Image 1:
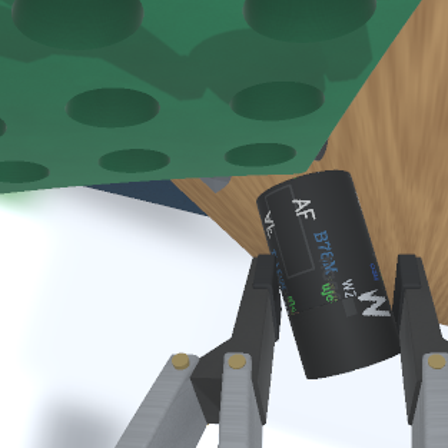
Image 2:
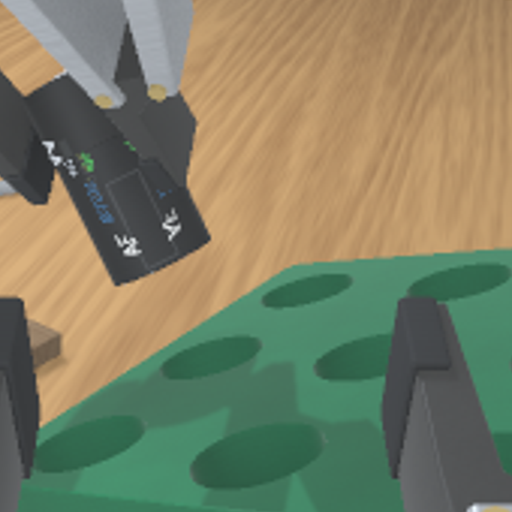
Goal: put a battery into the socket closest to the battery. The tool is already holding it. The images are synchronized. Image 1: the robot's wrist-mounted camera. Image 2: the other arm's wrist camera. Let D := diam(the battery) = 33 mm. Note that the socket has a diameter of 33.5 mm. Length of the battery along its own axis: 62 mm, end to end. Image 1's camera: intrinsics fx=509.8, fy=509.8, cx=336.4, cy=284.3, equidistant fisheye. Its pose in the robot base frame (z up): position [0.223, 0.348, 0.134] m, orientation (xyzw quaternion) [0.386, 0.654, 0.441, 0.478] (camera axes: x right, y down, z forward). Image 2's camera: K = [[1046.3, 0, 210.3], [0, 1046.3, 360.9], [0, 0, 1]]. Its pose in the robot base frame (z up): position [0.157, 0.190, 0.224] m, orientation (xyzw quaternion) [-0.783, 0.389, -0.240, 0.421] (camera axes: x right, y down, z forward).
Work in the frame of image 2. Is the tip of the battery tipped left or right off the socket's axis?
right
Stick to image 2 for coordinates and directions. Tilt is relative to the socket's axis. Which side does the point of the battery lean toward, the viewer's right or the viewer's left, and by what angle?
The viewer's right, 10°
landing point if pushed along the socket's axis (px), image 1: (296, 100)
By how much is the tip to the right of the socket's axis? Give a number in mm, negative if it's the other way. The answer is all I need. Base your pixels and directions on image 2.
-6.0
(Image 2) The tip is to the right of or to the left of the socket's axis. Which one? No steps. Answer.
left
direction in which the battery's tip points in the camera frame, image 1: [-0.28, -0.96, 0.05]
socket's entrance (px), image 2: (210, 357)
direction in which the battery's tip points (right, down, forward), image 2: [0.43, 0.88, 0.21]
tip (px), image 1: (303, 188)
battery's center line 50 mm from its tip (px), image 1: (345, 332)
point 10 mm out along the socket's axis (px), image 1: (278, 128)
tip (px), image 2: (163, 262)
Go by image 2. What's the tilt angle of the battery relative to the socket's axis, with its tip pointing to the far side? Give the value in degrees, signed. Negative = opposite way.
-6
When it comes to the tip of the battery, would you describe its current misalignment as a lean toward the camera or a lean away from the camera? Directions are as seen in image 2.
Toward
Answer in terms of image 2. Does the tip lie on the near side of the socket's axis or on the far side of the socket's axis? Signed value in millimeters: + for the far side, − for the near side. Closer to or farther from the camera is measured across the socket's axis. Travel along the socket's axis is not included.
3.3
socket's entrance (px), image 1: (277, 102)
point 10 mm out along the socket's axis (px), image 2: (202, 327)
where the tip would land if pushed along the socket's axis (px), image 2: (191, 359)
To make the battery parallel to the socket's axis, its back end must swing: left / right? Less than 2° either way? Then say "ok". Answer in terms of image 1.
left
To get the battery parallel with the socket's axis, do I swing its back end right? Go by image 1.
no
